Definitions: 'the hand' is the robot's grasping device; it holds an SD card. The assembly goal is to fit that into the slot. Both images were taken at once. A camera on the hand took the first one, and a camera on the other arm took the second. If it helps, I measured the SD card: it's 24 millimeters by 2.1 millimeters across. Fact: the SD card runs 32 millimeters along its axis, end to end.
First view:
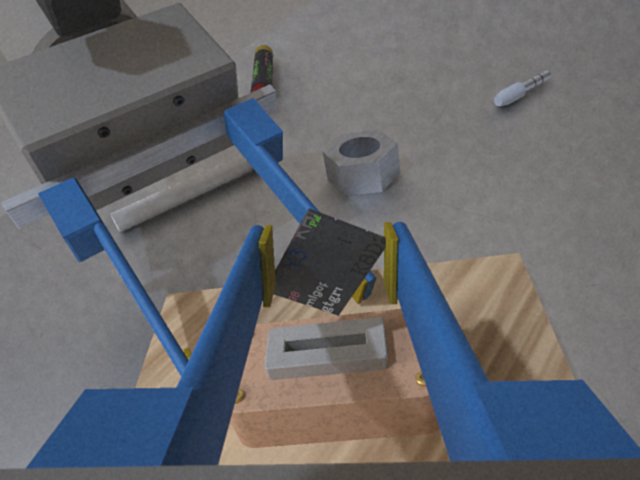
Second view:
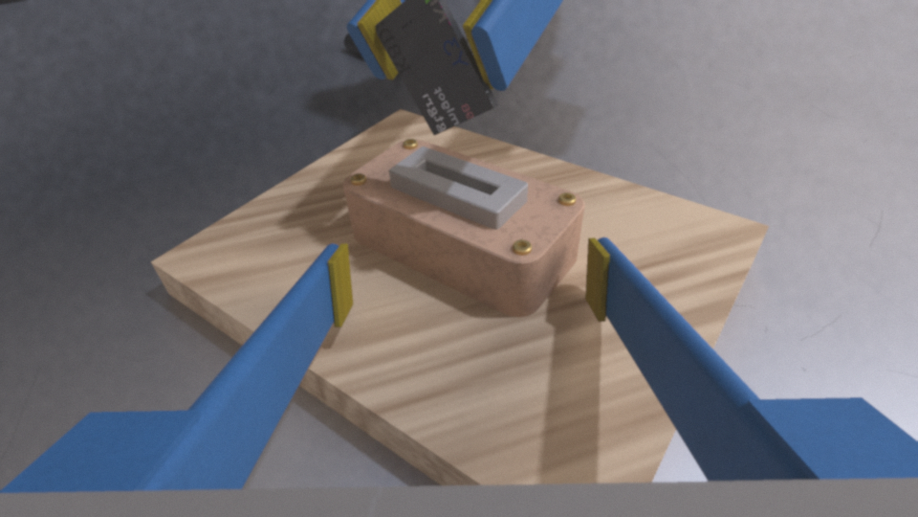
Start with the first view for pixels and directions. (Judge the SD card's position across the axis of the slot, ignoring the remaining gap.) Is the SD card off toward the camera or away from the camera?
away from the camera

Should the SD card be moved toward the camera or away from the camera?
toward the camera

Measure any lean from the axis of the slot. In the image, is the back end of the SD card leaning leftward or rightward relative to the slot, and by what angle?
Rightward, 33°

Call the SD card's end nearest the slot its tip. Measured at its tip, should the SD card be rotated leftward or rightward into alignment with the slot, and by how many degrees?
Rightward, 33°

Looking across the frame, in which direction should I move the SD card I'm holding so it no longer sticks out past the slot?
To the right.

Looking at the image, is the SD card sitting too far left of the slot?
Yes

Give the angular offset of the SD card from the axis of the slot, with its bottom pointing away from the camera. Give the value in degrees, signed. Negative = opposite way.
8

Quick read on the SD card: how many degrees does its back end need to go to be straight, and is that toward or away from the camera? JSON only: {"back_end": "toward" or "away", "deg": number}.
{"back_end": "away", "deg": 8}
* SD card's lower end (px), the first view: (302, 302)
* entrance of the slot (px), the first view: (324, 341)
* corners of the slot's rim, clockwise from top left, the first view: (285, 340), (365, 332), (366, 342), (284, 351)
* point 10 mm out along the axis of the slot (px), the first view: (319, 320)
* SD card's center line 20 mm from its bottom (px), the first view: (330, 256)
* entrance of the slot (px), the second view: (456, 176)
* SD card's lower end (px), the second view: (464, 121)
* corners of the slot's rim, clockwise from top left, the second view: (416, 166), (425, 159), (499, 186), (490, 194)
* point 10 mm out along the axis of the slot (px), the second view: (455, 145)
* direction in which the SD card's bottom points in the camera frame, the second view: [0.49, 0.82, 0.30]
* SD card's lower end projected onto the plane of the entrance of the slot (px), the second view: (466, 180)
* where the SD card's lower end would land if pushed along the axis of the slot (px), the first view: (313, 342)

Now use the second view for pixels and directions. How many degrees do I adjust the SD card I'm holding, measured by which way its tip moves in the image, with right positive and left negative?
-27°

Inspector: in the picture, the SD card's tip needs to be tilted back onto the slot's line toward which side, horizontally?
Left
